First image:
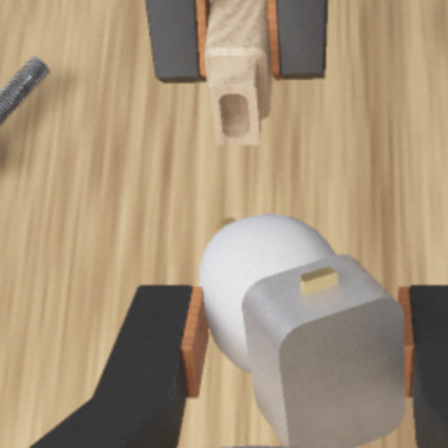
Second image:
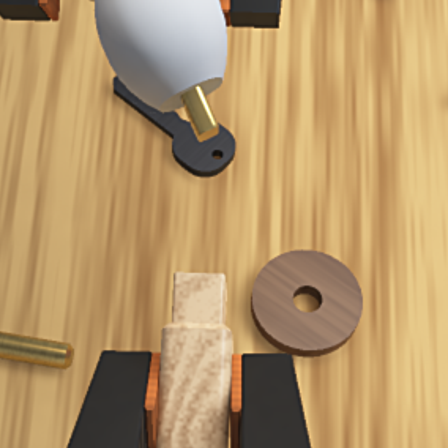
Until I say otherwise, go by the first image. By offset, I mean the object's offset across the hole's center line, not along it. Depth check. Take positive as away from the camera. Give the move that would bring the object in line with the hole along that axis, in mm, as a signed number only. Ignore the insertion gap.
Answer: -4
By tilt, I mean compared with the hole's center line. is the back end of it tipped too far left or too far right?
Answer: right
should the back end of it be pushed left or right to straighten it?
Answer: left
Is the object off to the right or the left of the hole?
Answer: It's off to the right.
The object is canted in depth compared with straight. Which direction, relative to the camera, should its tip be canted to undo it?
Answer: Toward the camera
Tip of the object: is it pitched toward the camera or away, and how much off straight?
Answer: Away, 19.2°
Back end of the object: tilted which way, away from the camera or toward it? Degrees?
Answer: Toward the camera, 19.2°
